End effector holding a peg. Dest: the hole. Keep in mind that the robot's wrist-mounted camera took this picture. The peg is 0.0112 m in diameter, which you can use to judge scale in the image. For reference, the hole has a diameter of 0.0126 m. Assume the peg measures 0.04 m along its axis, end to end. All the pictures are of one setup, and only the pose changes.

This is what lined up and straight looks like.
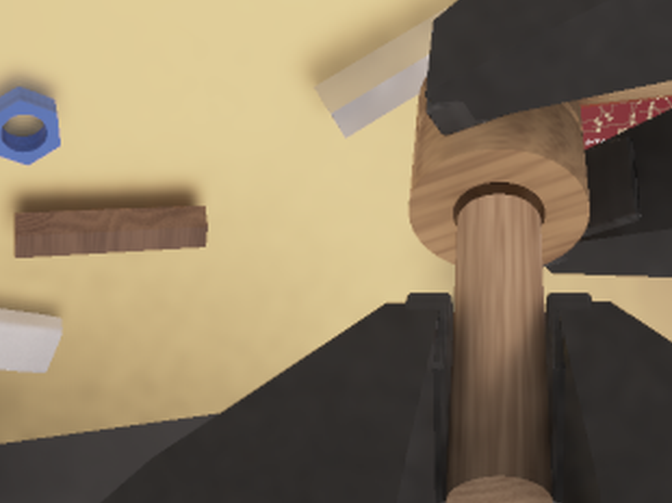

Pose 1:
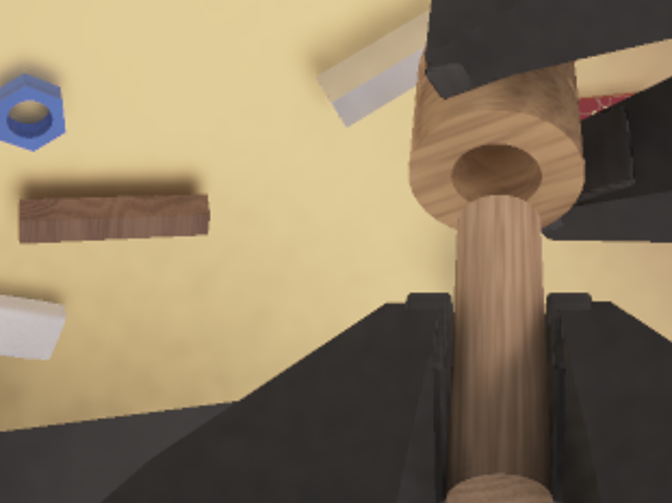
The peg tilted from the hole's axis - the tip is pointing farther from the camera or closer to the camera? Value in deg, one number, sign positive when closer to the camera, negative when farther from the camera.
0
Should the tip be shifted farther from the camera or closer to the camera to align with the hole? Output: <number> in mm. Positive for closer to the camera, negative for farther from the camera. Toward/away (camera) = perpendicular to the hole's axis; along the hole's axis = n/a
1.5
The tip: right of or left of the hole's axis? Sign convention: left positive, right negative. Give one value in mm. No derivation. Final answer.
-0.4
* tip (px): [499, 224]
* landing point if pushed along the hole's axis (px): [499, 184]
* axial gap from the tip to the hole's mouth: 7.5 mm

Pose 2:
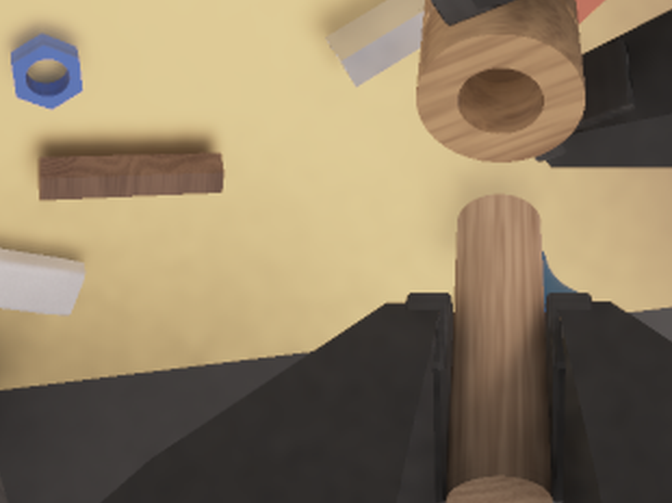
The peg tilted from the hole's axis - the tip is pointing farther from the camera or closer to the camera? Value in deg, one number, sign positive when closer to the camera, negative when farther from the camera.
0
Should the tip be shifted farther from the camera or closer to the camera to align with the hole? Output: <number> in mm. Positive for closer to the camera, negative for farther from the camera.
5.2
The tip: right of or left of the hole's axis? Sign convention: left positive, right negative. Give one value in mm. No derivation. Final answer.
0.2
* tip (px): [499, 223]
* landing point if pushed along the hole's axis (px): [499, 128]
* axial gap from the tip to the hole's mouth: 18.9 mm

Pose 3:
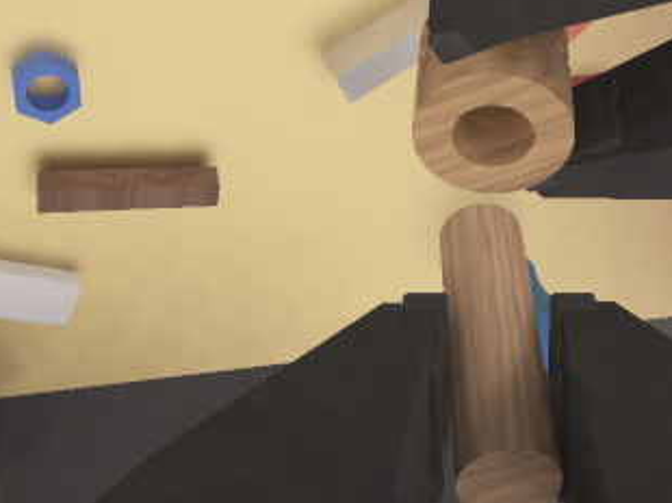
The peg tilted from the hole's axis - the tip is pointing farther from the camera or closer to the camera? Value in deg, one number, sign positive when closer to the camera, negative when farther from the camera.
-8
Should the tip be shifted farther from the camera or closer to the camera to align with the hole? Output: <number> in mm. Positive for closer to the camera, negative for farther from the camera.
0.2
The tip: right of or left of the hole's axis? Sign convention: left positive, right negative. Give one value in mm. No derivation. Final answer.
1.6
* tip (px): [480, 236]
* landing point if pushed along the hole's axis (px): [482, 137]
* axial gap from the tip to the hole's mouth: 19.7 mm

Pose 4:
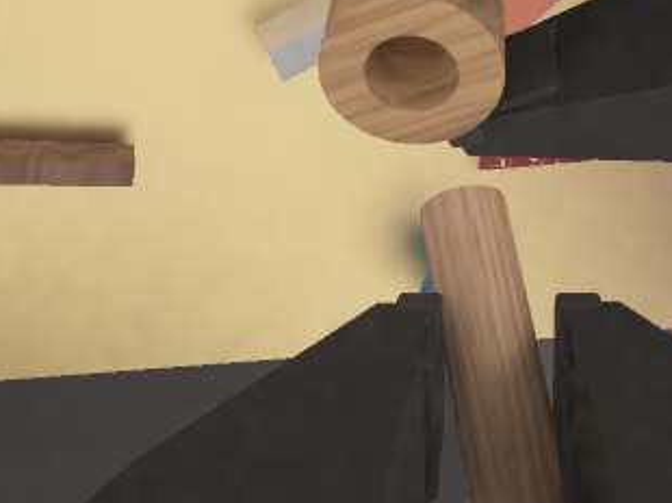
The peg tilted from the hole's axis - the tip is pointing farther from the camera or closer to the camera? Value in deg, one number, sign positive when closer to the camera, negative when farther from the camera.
17
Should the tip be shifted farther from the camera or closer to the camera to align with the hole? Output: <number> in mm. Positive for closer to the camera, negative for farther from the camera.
11.2
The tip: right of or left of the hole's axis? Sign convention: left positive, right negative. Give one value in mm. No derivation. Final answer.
-7.8
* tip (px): [462, 206]
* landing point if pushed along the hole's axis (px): [465, 142]
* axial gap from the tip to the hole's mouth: 12.6 mm

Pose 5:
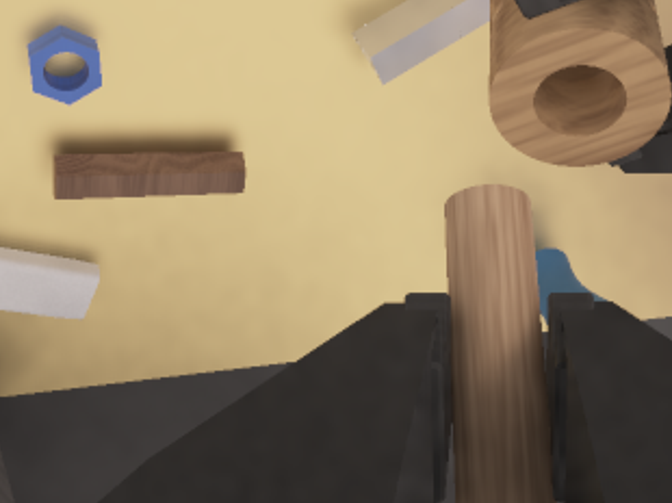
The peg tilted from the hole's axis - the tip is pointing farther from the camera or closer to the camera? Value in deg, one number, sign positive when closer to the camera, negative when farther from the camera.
16
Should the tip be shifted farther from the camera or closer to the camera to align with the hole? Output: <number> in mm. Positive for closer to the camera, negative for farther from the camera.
6.4
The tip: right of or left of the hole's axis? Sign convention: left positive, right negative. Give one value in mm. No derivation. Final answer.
12.7
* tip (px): [487, 205]
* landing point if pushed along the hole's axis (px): [488, 140]
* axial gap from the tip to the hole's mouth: 12.4 mm
